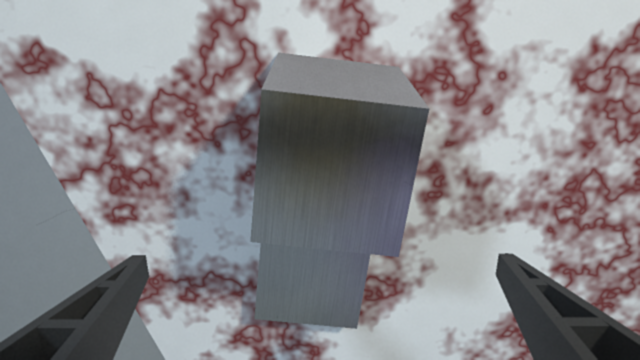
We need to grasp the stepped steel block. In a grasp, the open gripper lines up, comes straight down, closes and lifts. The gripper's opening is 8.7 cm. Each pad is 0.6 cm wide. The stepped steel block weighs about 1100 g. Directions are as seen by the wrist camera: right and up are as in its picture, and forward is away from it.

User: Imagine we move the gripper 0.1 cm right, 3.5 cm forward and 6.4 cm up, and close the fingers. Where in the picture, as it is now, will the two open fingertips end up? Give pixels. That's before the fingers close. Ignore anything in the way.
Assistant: [187, 44] and [461, 42]

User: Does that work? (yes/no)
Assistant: no
